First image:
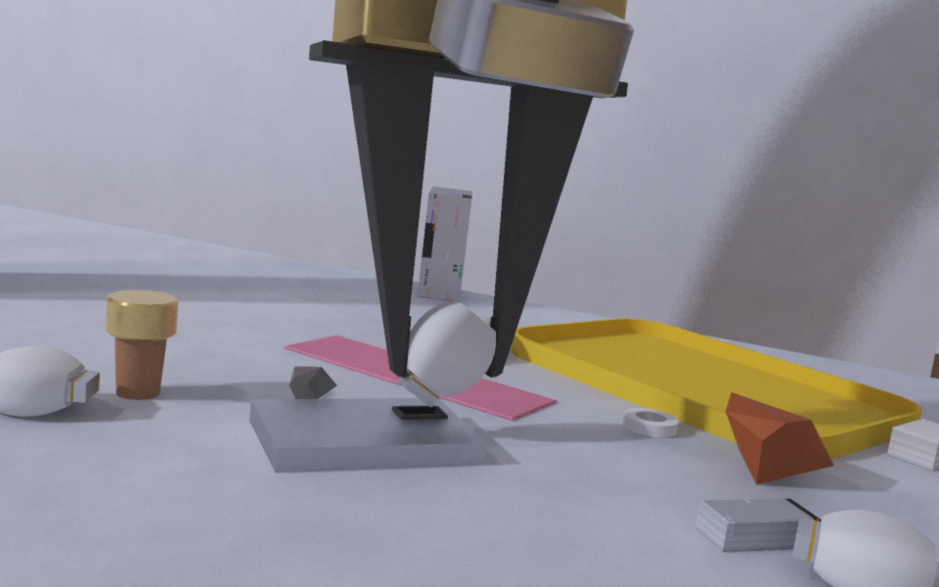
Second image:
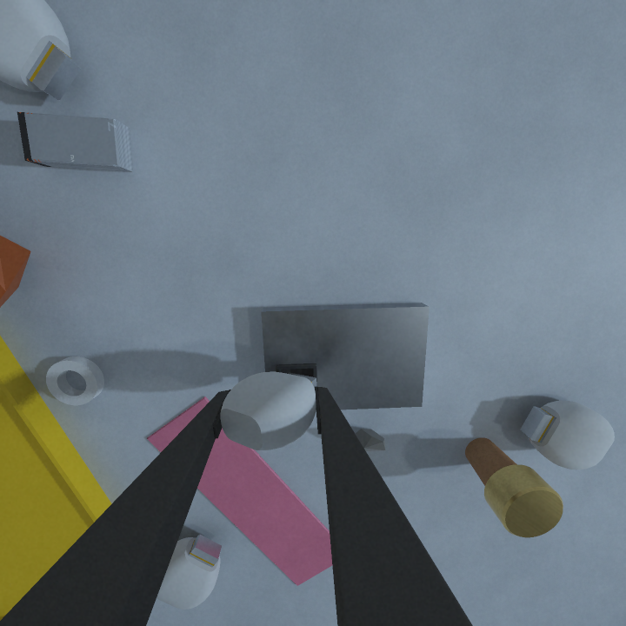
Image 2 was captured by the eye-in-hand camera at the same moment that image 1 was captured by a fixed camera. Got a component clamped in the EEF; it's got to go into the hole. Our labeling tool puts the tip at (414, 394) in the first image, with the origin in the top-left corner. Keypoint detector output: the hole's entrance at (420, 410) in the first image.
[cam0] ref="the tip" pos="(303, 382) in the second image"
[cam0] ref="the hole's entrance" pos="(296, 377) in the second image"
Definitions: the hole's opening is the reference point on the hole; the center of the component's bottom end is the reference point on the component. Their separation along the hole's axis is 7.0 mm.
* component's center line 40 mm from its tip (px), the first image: (475, 316)
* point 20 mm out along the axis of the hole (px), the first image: (425, 363)
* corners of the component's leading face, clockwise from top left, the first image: (398, 381), (423, 400), (430, 407), (404, 388)
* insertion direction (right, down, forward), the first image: [-0.12, 0.97, 0.19]
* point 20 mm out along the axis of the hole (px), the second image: (295, 398)
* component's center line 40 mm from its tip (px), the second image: (241, 428)
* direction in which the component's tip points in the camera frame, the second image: [0.54, -0.22, 0.81]
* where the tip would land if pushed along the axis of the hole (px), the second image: (303, 375)
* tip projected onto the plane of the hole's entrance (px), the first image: (412, 410)
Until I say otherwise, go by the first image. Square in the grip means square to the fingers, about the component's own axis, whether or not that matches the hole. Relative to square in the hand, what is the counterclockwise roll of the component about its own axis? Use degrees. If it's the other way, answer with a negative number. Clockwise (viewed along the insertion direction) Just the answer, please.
4
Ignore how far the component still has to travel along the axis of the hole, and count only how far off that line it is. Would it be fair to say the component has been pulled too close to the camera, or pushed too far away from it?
pulled
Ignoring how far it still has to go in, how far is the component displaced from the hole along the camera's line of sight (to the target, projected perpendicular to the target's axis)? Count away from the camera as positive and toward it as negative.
-1.7 mm
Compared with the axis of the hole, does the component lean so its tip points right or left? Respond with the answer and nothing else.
left
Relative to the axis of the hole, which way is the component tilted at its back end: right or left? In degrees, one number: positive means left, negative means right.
-32
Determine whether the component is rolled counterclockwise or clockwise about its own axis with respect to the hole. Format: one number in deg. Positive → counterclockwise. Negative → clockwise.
4
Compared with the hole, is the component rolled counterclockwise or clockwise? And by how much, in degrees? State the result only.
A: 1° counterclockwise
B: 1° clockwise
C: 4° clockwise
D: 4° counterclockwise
D
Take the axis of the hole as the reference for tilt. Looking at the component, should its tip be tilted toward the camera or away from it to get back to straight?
away
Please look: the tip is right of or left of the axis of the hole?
left
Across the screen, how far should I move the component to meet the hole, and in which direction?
3.0 mm to the right
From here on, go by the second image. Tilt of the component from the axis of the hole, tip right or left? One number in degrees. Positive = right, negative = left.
35
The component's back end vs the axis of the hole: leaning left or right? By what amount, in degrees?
left, 35°
